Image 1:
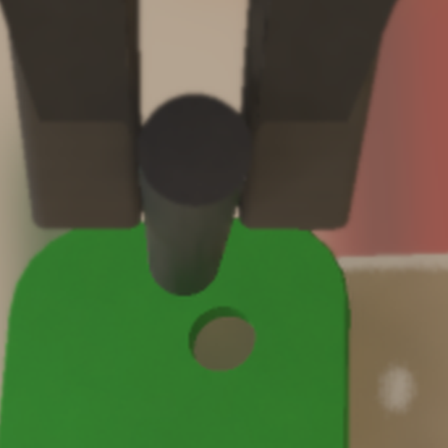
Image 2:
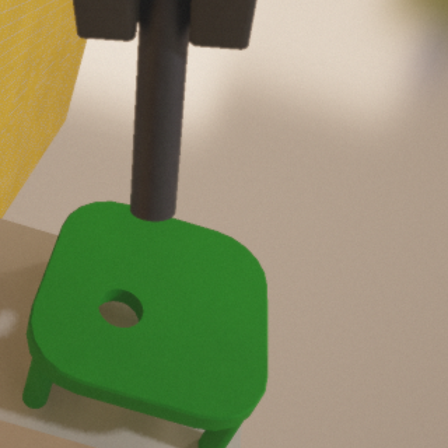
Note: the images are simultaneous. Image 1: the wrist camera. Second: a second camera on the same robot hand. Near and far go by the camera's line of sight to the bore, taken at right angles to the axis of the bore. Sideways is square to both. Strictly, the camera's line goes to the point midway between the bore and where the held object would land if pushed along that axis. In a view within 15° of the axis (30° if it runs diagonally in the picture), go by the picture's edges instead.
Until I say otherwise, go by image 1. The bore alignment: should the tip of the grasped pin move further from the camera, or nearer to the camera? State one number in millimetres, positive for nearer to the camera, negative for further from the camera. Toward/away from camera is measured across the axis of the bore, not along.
-0.4
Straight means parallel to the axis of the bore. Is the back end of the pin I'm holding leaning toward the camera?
Yes.
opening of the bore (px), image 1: (221, 338)
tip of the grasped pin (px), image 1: (184, 260)
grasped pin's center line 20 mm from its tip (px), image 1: (187, 226)
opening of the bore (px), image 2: (121, 307)
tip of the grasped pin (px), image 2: (152, 210)
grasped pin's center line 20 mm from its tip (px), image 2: (159, 99)
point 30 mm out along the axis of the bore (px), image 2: (161, 198)
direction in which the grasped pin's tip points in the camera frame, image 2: [-0.05, 0.93, 0.37]
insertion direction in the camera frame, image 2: [-0.25, 0.78, 0.58]
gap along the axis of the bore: 26.9 mm
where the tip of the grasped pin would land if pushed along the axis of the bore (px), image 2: (117, 306)
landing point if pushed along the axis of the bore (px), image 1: (227, 338)
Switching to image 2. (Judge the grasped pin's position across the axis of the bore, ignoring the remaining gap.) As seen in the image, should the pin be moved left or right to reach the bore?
Right
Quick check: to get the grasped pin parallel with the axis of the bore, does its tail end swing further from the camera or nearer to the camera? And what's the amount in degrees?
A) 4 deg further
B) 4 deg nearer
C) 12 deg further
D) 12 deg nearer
D
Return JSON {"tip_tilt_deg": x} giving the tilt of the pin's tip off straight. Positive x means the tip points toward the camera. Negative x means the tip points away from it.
{"tip_tilt_deg": 12}
